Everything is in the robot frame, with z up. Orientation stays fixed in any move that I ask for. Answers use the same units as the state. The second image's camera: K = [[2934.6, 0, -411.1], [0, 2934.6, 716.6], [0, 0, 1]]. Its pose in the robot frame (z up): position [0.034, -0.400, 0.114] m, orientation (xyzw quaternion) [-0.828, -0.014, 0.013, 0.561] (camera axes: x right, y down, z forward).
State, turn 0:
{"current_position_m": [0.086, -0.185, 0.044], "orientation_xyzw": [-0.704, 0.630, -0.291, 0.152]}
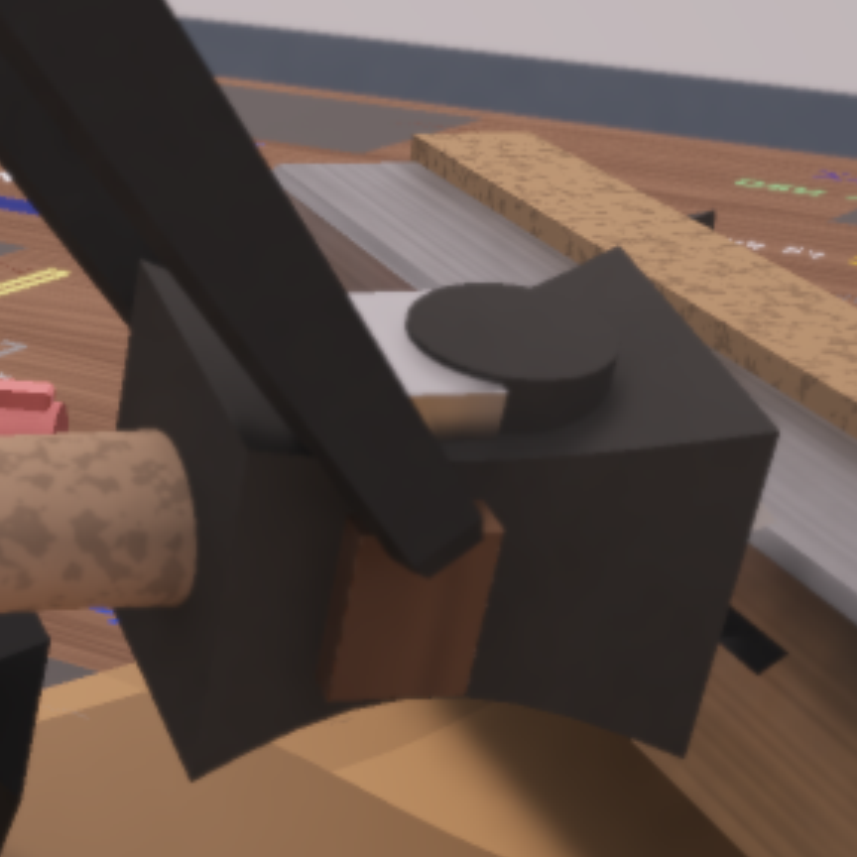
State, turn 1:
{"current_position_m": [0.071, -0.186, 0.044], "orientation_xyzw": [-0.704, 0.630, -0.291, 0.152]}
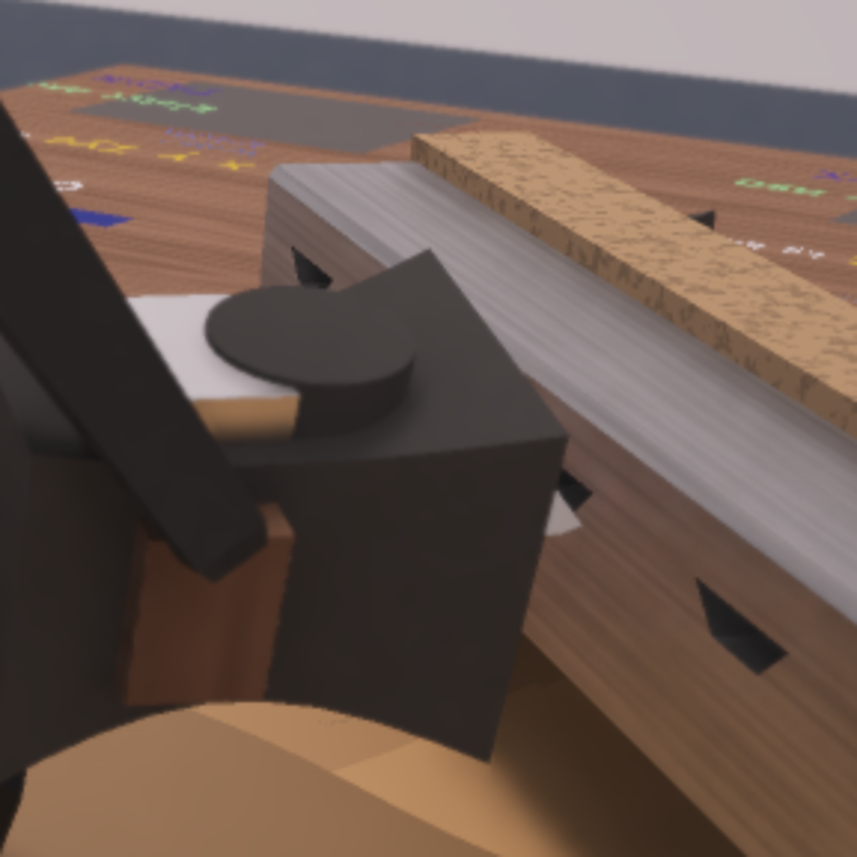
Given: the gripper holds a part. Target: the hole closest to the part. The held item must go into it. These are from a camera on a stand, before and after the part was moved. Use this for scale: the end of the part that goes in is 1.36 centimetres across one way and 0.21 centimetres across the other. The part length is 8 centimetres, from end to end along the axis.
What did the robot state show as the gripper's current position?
[0.071, -0.186, 0.044]
